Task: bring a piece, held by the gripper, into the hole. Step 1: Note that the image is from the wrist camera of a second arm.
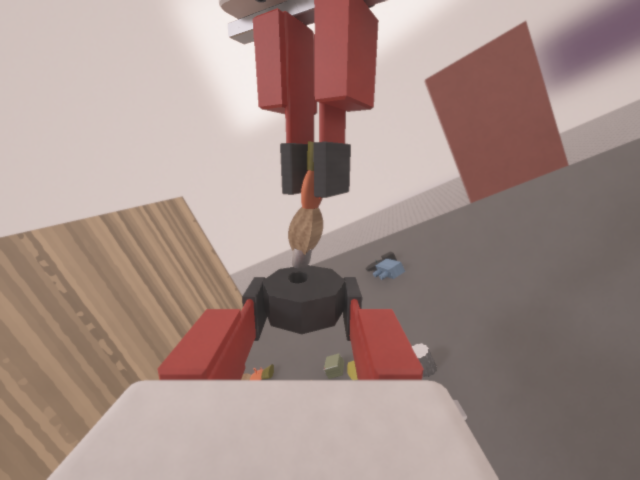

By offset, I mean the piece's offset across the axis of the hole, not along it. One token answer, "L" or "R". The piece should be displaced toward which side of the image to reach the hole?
L
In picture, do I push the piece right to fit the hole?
No
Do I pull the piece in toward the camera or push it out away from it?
Pull it in toward the camera, 3 mm.
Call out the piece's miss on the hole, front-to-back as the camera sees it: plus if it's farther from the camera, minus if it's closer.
+3 mm
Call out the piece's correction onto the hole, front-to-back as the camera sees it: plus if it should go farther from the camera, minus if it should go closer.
-3 mm
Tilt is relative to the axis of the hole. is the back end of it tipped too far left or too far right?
right
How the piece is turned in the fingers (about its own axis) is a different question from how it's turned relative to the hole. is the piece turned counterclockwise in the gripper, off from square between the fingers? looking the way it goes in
yes
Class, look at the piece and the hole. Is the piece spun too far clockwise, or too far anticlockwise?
clockwise
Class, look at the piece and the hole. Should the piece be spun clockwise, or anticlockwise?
anticlockwise
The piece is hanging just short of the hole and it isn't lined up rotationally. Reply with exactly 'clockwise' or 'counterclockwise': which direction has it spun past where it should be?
clockwise
